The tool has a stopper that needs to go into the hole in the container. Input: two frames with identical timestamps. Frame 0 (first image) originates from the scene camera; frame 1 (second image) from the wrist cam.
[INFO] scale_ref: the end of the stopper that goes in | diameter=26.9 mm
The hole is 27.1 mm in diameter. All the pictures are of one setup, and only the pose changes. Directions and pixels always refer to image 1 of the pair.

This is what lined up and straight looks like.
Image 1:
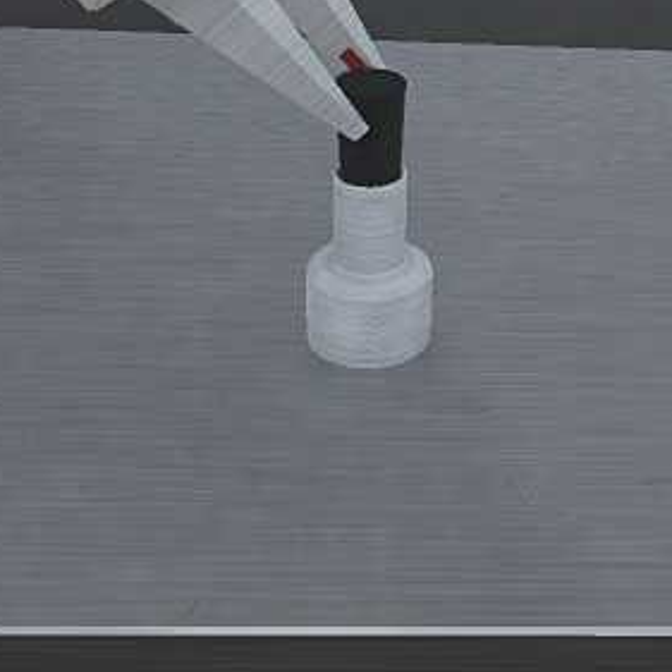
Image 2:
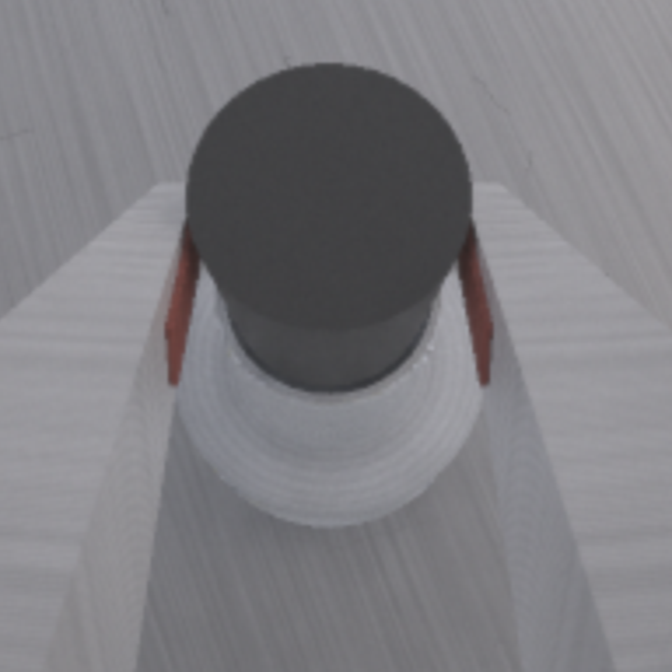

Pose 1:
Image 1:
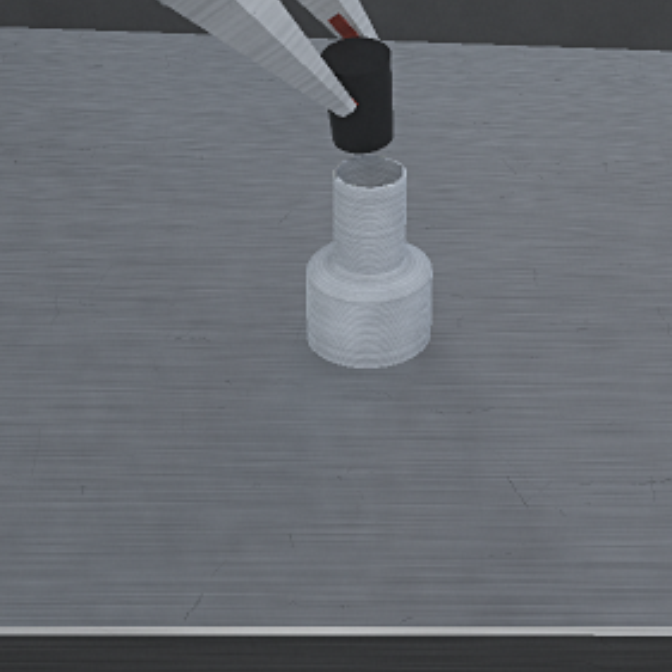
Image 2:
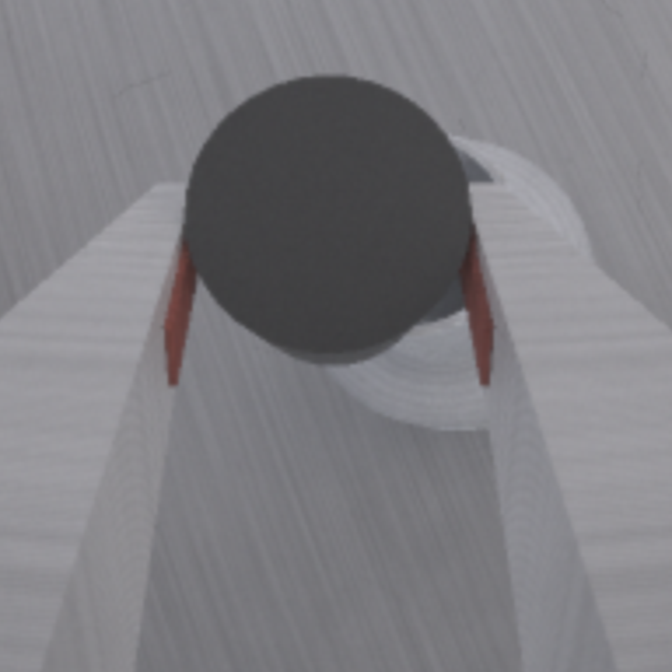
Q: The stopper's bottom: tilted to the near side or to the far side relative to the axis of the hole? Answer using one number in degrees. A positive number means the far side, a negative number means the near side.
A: +9

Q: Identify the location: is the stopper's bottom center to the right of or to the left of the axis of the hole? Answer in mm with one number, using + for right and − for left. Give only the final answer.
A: -3.0

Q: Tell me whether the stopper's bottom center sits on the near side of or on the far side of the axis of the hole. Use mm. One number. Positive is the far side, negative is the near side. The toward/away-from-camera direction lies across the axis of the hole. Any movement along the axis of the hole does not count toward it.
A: +11.2

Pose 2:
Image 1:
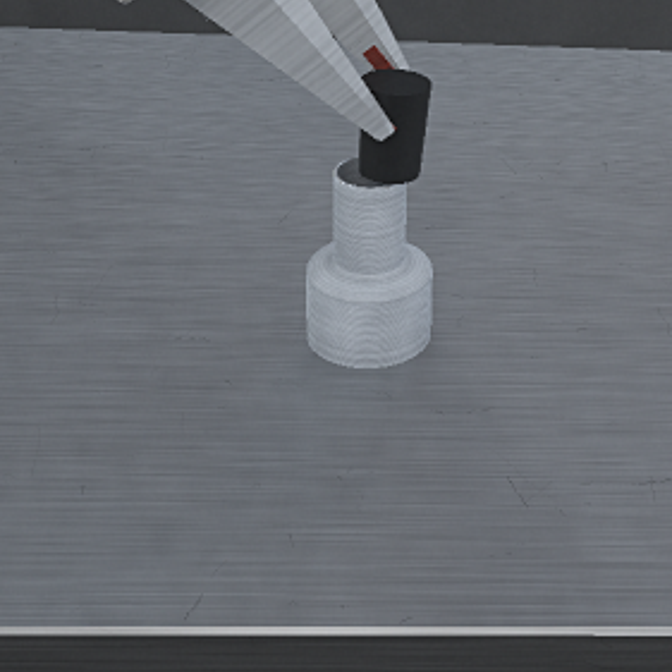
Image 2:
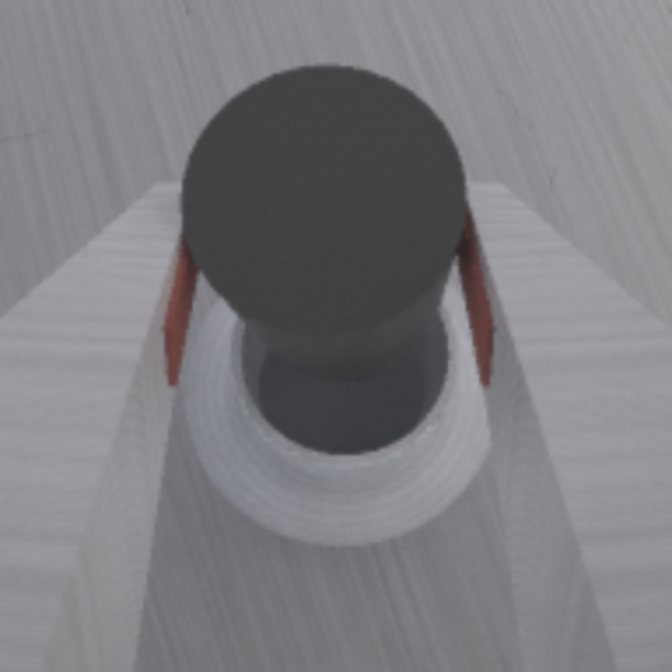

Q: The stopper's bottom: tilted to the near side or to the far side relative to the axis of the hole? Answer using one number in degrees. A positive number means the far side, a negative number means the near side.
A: -3

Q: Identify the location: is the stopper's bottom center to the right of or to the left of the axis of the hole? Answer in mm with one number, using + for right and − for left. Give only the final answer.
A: +7.9

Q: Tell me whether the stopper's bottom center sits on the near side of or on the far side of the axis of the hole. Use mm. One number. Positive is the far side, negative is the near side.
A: -2.9

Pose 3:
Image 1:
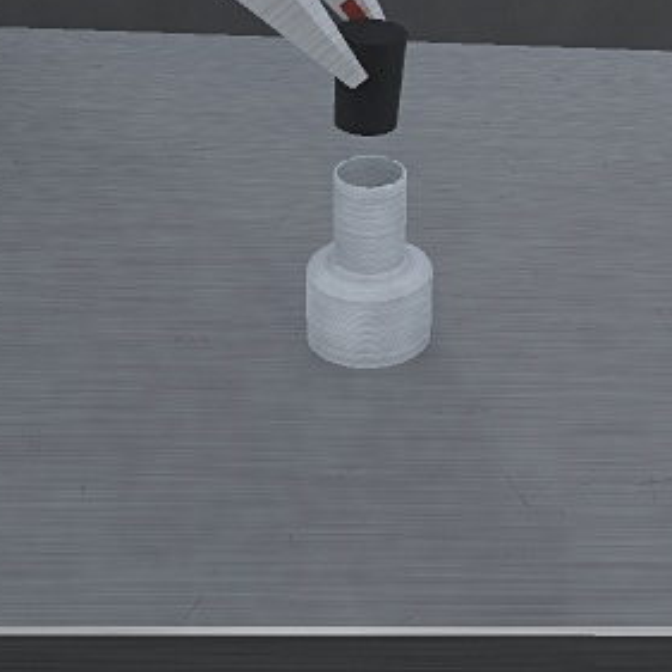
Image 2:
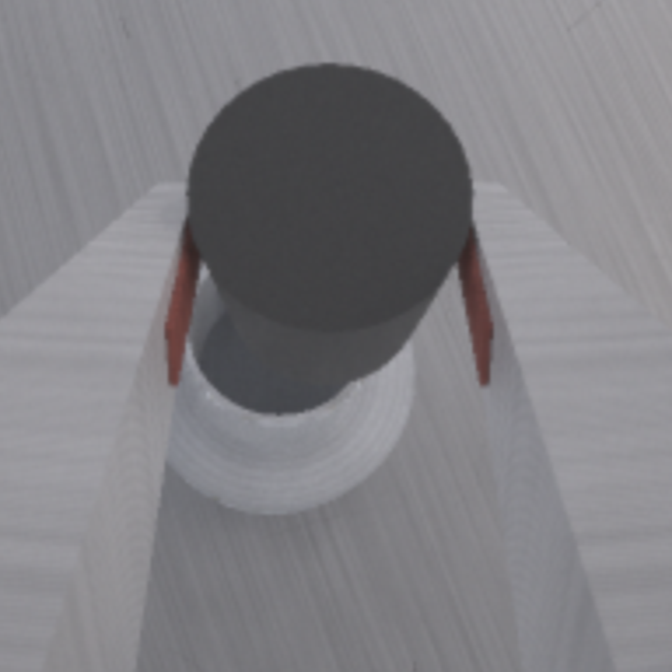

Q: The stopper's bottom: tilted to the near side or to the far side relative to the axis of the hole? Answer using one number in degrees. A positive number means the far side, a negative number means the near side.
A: -2

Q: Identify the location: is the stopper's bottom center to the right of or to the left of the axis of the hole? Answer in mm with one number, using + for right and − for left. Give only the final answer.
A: -2.0

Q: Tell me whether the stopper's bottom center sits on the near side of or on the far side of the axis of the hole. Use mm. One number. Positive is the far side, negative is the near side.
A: -5.2
